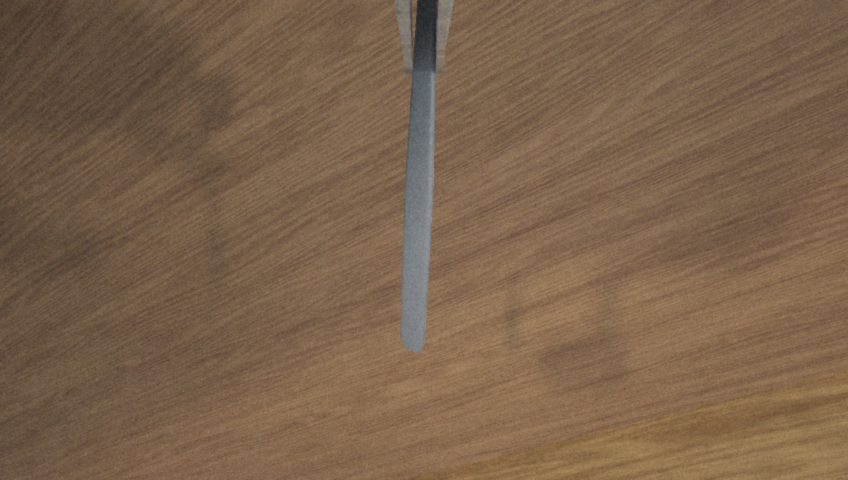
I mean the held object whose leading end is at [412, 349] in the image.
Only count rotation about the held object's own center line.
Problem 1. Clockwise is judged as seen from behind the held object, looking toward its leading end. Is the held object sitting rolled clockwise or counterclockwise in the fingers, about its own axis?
clockwise
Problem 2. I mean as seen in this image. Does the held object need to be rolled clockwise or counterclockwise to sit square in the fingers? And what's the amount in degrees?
counterclockwise, 26°
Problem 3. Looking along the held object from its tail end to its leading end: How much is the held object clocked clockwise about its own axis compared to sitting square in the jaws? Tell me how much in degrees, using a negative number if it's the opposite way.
26
